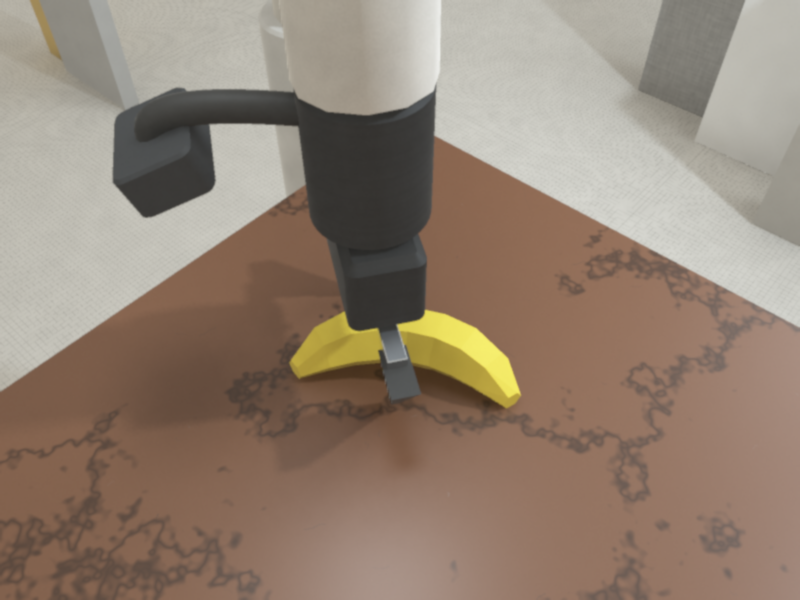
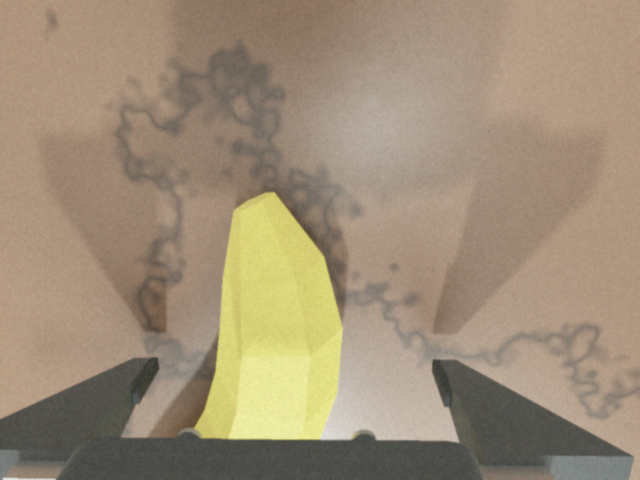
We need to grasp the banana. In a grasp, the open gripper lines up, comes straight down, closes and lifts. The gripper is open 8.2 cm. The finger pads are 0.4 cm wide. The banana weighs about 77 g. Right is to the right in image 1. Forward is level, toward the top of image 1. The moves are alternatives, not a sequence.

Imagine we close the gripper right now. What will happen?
It's held firmly, and lifts cleanly.

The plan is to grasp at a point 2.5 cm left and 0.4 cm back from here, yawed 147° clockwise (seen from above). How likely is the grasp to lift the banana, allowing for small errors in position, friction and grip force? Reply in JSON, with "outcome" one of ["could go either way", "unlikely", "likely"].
{"outcome": "likely"}

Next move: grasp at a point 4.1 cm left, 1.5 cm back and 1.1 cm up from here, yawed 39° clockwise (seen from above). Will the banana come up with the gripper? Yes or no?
No

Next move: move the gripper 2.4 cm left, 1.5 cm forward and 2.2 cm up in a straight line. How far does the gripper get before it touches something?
All the way

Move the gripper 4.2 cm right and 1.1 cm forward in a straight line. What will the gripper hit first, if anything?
The banana

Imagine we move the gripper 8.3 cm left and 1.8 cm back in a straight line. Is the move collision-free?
Yes.

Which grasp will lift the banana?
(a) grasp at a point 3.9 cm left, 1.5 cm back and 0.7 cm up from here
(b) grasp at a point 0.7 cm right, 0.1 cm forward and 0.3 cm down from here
(b)

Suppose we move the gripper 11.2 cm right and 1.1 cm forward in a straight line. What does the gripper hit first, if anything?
The banana

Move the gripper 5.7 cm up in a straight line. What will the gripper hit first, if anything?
Nothing
